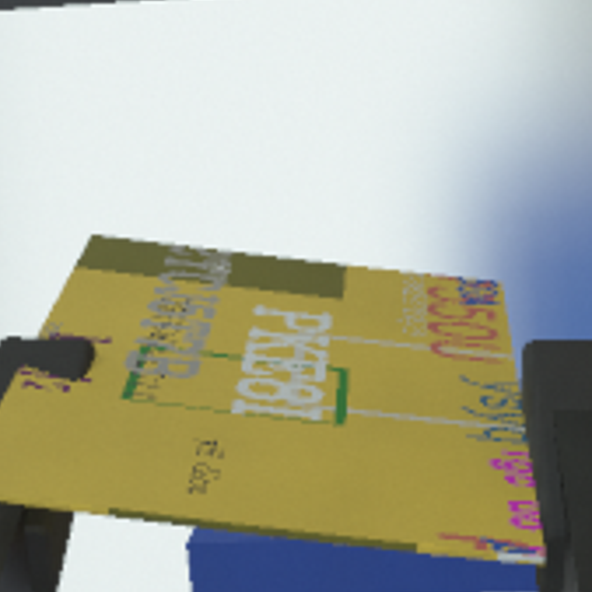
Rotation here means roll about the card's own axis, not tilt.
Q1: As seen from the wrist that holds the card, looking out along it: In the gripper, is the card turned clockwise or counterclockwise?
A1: clockwise
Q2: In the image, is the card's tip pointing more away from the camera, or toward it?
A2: away
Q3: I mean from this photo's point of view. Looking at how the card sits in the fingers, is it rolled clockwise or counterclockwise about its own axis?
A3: clockwise
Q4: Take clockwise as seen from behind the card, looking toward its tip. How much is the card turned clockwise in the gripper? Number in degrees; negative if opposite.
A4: +7
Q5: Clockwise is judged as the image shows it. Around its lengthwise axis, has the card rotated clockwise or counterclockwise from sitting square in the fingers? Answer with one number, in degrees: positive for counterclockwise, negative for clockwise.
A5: -7
